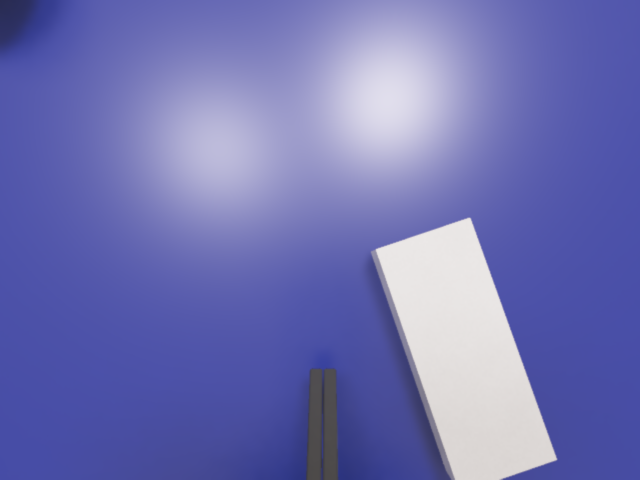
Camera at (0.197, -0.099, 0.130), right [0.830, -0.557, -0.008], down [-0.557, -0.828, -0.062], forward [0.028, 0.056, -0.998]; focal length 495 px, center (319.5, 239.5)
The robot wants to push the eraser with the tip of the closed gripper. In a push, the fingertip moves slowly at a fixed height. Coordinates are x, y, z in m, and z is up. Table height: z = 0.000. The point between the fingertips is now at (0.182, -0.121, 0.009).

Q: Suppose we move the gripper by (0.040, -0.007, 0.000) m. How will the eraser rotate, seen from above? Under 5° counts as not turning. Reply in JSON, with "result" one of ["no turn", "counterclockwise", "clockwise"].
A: {"result": "clockwise"}

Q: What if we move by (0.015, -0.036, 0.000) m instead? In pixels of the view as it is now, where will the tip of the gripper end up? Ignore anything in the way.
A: (461, 472)

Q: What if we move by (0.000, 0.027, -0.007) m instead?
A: (264, 285)

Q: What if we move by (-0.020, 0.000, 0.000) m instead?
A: (254, 426)
